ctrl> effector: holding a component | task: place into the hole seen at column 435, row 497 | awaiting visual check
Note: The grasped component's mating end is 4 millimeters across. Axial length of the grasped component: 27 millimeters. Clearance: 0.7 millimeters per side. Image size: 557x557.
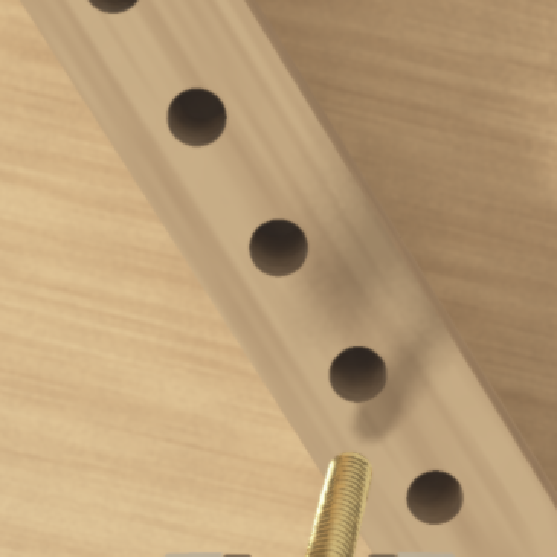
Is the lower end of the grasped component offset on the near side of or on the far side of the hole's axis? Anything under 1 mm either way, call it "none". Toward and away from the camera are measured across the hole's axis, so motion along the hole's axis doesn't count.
Near side
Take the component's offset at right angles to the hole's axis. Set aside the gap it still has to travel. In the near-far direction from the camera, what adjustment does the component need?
Move it farther from the camera.
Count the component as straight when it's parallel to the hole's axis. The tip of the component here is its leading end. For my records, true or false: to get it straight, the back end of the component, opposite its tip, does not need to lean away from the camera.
True
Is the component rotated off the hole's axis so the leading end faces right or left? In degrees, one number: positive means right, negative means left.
+12
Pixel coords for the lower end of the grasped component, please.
(351, 469)
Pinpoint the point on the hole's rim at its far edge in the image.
(440, 524)
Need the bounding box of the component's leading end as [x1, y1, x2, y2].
[330, 451, 372, 488]
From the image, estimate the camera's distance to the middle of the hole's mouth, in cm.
15.8 cm
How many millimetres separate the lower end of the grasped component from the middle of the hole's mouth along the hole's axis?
3.9 mm
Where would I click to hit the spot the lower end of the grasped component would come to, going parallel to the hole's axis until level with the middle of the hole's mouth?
(349, 454)
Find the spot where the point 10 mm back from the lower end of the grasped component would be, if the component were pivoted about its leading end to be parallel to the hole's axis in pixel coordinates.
(357, 512)
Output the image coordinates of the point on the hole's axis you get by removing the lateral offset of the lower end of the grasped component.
(439, 513)
